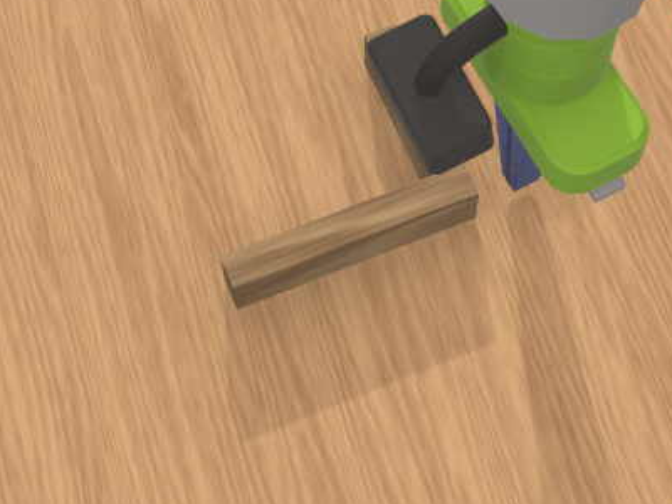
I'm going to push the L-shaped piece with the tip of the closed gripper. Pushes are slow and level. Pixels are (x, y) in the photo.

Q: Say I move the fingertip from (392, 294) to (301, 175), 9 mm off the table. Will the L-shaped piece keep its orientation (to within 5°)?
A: No

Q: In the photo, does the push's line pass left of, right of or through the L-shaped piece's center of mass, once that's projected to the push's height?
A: Left of it

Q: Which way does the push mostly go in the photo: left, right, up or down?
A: up
